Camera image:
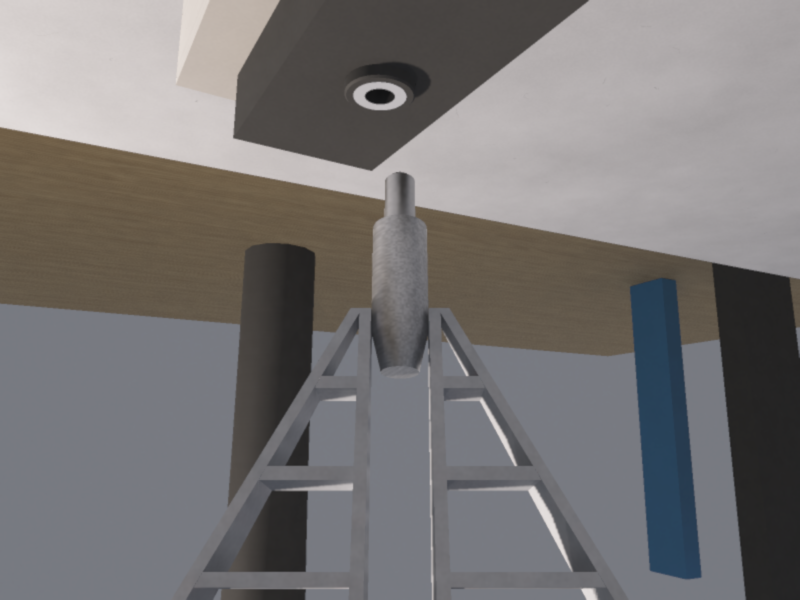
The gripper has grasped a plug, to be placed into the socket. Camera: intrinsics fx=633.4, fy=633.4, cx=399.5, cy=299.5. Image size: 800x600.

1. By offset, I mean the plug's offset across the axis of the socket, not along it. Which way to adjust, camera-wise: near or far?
Far.
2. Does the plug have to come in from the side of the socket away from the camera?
No
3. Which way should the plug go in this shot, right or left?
It should go left.
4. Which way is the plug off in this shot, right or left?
It's off to the right.
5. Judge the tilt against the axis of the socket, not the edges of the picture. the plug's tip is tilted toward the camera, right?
no
